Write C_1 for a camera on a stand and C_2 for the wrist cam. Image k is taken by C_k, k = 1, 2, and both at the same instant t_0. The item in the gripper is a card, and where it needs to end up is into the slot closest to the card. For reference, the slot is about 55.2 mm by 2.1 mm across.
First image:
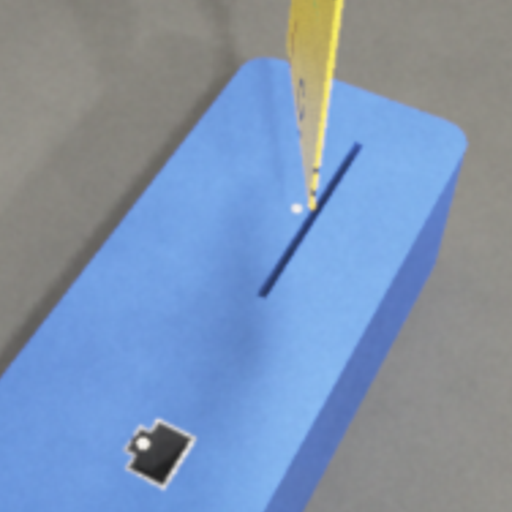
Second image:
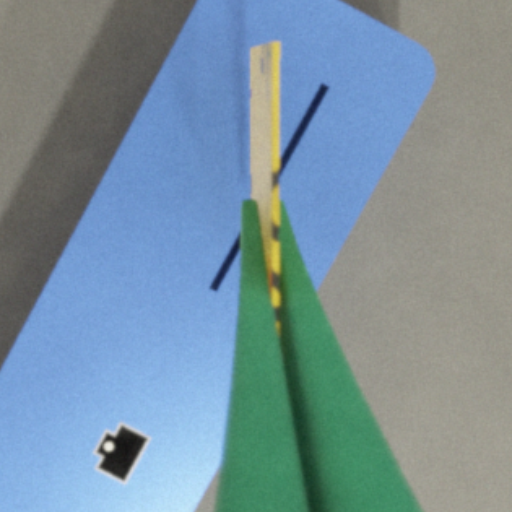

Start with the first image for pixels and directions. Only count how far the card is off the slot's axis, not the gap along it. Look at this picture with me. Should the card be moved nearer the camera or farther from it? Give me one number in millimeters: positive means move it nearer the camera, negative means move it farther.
+4.8 mm
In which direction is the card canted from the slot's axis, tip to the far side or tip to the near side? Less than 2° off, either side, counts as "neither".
neither
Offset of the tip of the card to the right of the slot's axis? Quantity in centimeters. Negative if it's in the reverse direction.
-0.63
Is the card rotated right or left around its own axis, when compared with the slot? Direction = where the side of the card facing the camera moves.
Right
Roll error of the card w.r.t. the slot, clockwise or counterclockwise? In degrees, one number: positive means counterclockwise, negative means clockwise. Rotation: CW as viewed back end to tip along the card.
28
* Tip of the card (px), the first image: (299, 122)
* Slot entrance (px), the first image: (312, 215)
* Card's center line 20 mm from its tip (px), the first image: (307, 50)
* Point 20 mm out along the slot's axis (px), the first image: (324, 150)
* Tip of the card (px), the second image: (252, 177)
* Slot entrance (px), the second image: (268, 188)
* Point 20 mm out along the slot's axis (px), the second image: (275, 203)
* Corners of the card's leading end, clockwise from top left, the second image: (250, 54), (254, 54), (253, 298), (249, 298)
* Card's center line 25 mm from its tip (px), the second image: (256, 196)
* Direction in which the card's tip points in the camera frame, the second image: [0.03, -0.08, 1.00]
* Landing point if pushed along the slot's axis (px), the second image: (246, 163)
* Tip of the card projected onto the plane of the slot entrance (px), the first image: (287, 195)
